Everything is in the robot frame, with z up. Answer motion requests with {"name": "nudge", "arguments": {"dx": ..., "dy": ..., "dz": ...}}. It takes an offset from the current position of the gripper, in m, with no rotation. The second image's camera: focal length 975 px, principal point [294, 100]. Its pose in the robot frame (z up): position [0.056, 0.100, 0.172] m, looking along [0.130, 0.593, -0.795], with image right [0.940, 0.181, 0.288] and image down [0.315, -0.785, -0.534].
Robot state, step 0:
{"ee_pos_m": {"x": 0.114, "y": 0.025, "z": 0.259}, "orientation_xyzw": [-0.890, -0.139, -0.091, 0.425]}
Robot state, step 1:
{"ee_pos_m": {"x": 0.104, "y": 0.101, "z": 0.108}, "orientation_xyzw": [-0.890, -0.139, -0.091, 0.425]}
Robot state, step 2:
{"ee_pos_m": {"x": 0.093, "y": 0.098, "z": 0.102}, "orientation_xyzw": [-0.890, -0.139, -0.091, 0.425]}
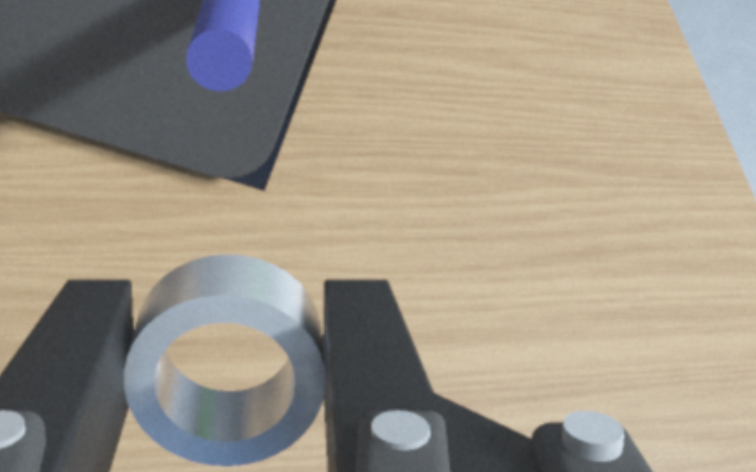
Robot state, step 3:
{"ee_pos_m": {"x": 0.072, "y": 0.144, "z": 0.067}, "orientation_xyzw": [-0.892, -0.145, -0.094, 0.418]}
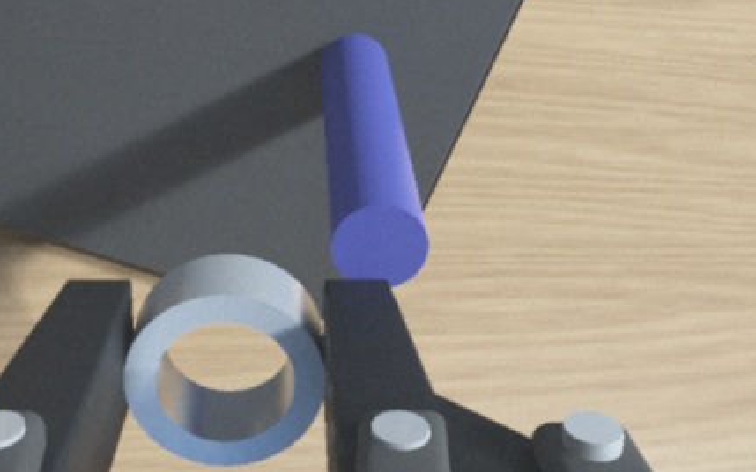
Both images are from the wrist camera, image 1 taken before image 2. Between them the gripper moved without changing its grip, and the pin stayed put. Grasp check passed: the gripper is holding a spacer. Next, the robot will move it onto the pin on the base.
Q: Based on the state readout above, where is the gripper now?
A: {"x": 0.072, "y": 0.144, "z": 0.067}
